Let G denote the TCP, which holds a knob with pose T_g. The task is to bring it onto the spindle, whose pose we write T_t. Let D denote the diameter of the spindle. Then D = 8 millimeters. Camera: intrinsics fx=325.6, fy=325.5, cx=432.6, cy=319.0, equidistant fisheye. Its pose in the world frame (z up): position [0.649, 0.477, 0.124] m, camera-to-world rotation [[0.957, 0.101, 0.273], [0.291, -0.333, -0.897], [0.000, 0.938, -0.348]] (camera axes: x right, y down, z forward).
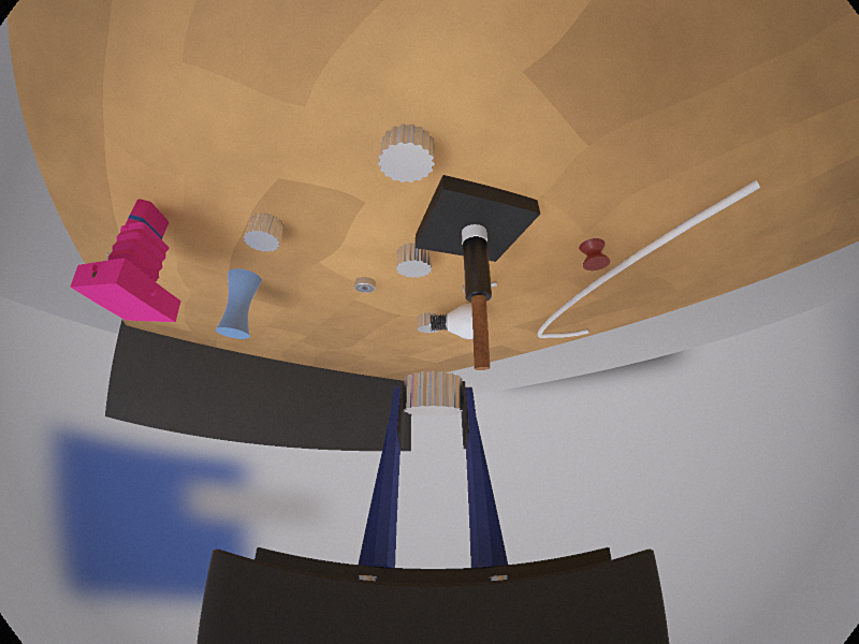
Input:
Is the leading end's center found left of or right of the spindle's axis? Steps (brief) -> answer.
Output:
Leading end at [433, 379], spindle at [482, 368]
Gap along the axis ≈ 8.1 mm
Pushed straight on, it lands at [433, 361]
Its miss has a component of 48.7 px left
Scale that way ≈ 2.15 px/mm
Offset = 48.7 / 2.15 = 22.7 mm
So: left

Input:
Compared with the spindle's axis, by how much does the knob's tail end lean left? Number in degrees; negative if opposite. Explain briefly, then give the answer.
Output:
Leading end at [433, 379]
10 mm back along its center line: [433, 402]
If it were straight, that would be at [433, 402]
The difference has a component of 0.0 px right
At about 2.35 px/mm, that's 0.0 / 2.35 = 0.0 mm
Its tail end leans asin(0.0 / 10) = 0° that way
So: 0

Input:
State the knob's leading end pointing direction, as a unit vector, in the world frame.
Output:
[0.04, -0.10, -0.99]

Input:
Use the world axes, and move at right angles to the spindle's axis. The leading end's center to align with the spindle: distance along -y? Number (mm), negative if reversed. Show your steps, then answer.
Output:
Move right ≈ 22.6 mm, along [0.93, 0.37, 0.00]
Move farther from the camera ≈ 19.0 mm, along [0.37, -0.93, 0.00]
y: 22.6 × 0.37 + 19.0 × -0.93 = -9.3 mm
So: 9.3

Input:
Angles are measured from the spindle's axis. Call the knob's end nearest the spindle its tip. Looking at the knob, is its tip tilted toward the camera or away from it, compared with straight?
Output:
away

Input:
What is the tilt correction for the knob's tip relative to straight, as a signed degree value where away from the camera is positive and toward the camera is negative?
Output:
-6°

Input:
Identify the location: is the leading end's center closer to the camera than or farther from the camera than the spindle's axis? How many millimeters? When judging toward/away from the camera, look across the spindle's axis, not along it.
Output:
Can't tell exactly from this view: probably between 26.0 mm closer and 15.0 mm closer. I'd look again from closer, or from another side.

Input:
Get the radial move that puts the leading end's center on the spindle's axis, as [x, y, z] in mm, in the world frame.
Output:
[28.0, -9.3, 0.0]

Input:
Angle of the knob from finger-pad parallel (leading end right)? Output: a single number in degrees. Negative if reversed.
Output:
0

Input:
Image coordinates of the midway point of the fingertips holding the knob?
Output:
[433, 391]

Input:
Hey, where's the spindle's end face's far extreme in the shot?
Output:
[481, 370]

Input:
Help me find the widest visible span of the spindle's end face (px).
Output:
16 px

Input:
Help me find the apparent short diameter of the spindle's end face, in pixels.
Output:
3 px

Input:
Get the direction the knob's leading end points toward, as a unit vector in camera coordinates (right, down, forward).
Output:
[0.01, -0.90, 0.44]

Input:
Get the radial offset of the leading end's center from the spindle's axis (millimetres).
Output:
29.6 mm
